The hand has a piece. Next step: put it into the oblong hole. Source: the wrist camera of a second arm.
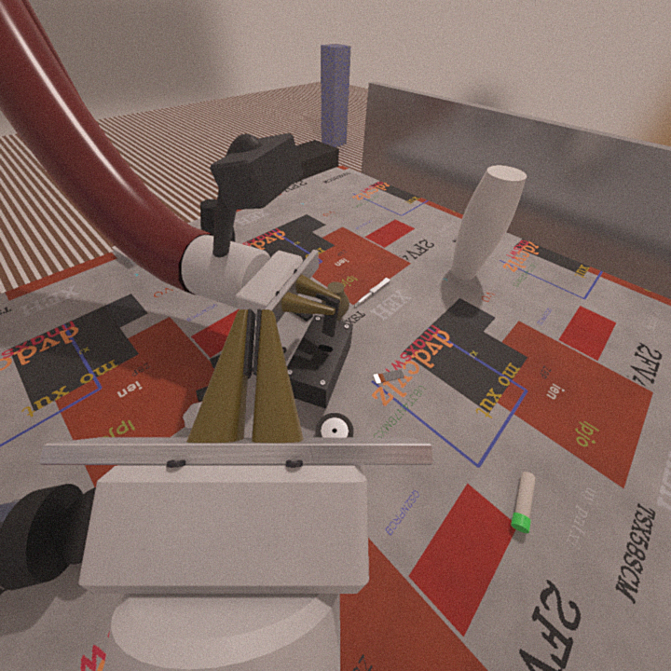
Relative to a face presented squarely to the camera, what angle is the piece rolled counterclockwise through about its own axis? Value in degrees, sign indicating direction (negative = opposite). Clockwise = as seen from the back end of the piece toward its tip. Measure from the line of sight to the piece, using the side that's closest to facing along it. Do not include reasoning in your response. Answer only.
-33

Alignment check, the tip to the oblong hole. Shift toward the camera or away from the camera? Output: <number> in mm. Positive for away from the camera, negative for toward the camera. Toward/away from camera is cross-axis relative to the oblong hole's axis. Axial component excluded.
-3.9

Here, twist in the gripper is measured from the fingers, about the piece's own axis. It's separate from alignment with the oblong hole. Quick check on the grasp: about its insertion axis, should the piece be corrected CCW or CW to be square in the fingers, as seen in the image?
CCW

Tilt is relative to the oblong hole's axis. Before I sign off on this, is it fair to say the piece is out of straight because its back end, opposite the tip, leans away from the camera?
Yes

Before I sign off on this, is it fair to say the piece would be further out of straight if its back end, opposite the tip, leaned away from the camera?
Yes

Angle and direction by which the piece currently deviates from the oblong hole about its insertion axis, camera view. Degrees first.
19° clockwise

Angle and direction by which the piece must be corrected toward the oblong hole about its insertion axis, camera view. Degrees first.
19° counterclockwise

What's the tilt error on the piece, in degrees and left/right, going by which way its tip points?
7° left

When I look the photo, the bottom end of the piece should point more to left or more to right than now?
right
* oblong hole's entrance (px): (325, 348)
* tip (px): (328, 333)
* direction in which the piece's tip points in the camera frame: [-0.14, 0.84, 0.52]
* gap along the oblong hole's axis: 17.4 mm
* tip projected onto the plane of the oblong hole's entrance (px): (327, 345)
